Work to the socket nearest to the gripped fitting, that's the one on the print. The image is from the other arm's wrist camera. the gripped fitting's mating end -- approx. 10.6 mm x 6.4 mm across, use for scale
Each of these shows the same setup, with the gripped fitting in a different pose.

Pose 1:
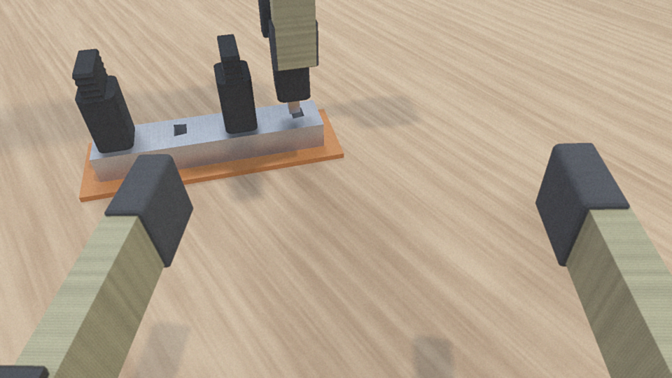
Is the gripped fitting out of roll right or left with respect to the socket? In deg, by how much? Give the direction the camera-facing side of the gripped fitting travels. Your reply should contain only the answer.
Left, 3.6 degrees
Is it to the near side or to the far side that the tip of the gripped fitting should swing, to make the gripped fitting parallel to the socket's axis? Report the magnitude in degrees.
Near side, 3.0 degrees

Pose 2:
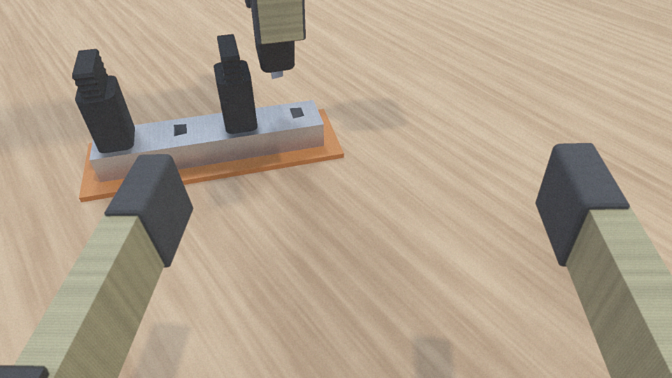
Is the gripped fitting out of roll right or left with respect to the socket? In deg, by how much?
Left, 0.2 degrees
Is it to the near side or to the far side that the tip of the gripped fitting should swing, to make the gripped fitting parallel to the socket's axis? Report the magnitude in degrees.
Near side, 19.1 degrees

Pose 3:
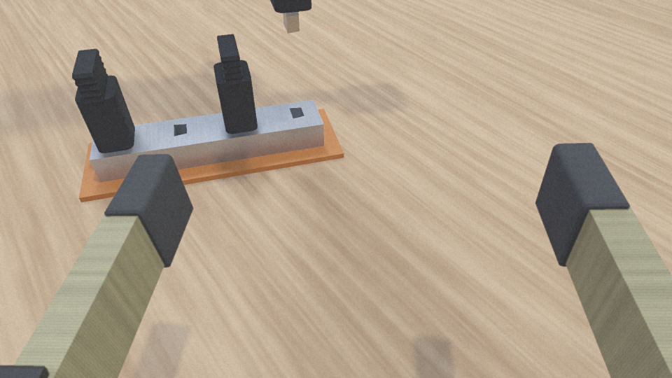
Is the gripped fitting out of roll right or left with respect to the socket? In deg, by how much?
0.0 degrees
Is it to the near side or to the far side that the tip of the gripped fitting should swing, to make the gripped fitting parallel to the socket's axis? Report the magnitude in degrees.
Far side, 0.5 degrees

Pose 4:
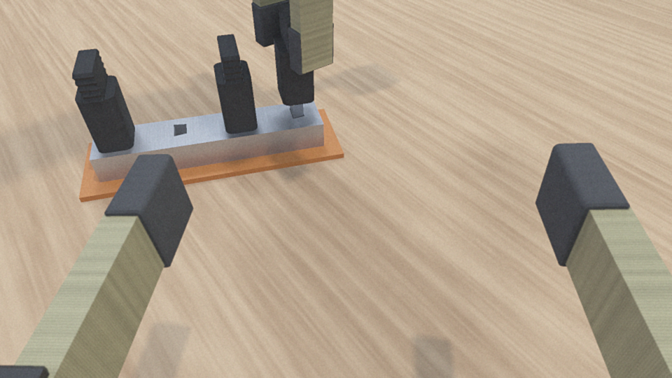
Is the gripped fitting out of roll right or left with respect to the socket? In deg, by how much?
0.0 degrees
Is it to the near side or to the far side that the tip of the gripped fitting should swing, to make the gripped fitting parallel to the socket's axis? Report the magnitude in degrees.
Near side, 0.2 degrees

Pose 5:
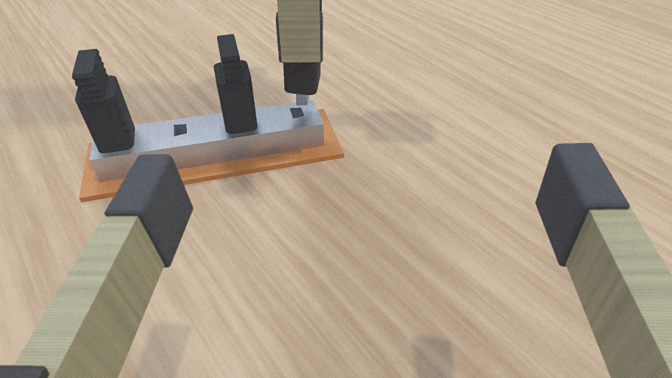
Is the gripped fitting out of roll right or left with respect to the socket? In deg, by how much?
Left, 21.3 degrees
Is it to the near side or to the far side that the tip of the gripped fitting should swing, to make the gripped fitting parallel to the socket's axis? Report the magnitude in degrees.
Near side, 5.1 degrees

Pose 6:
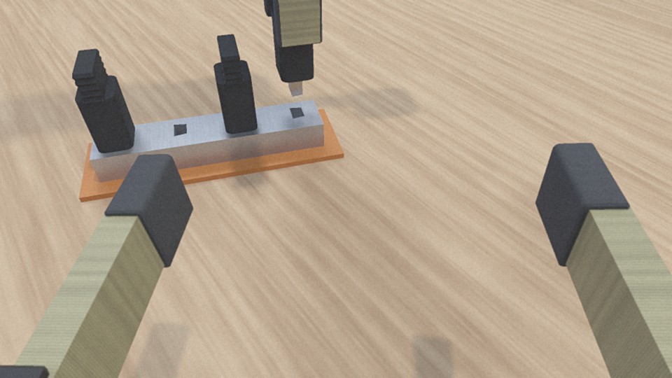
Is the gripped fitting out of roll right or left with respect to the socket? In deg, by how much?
0.0 degrees
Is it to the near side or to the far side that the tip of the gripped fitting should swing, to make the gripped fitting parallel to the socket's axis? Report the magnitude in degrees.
0.0 degrees

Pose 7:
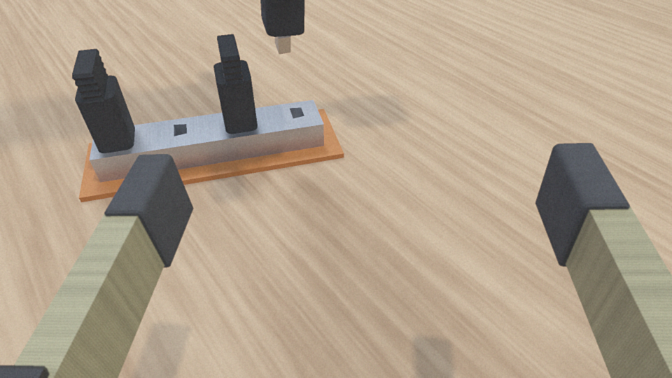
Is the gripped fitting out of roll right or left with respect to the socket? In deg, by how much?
0.0 degrees
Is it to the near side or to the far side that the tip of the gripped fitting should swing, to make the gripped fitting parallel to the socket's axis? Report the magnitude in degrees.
Near side, 3.2 degrees

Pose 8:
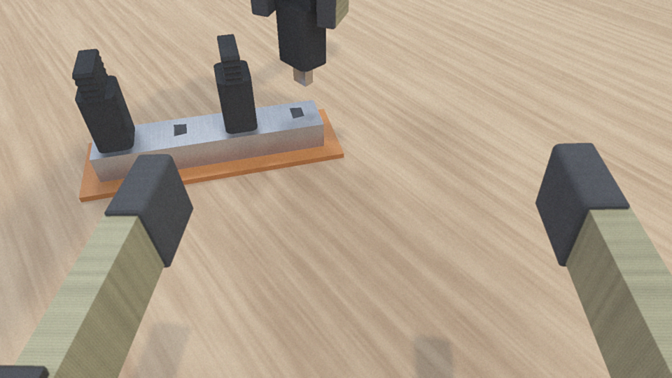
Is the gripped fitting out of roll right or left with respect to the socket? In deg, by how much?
Right, 28.2 degrees
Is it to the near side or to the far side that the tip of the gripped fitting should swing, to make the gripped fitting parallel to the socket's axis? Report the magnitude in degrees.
Far side, 1.6 degrees
